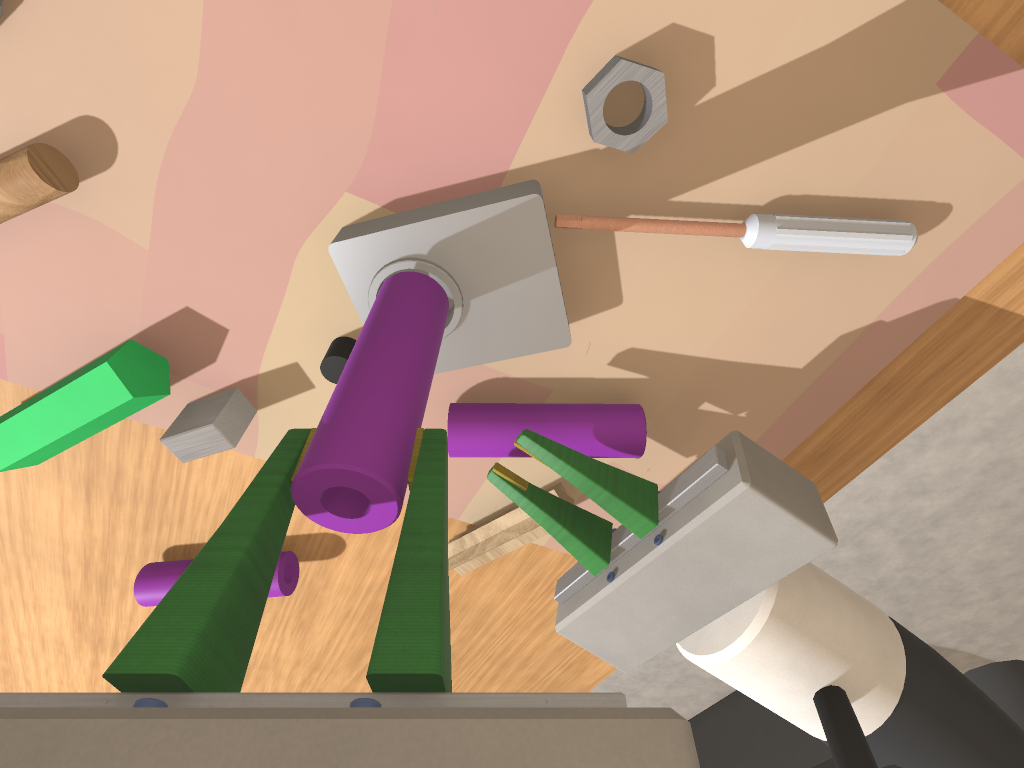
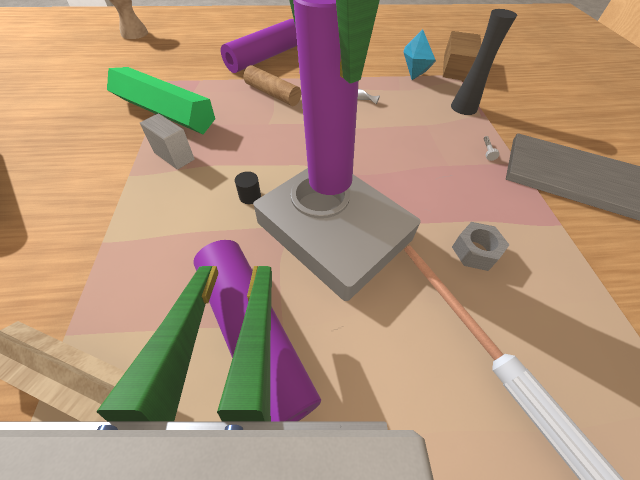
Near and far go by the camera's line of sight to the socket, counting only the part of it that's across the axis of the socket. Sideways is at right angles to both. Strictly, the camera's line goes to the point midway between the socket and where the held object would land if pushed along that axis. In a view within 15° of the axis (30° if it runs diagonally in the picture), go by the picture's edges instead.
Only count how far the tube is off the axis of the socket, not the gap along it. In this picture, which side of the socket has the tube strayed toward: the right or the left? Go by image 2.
It has strayed toward the right.
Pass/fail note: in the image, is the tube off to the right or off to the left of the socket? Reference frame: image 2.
Off to the right
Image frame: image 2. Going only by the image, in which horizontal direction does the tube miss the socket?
Rightward
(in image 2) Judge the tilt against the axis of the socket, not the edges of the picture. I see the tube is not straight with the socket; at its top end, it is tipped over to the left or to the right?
It is tipped to the left.
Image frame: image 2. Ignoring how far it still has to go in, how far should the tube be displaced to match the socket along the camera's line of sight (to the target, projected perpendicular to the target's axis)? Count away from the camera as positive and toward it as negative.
-2.0 mm
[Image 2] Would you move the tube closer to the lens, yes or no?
Yes
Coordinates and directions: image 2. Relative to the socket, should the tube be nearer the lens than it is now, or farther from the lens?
Nearer
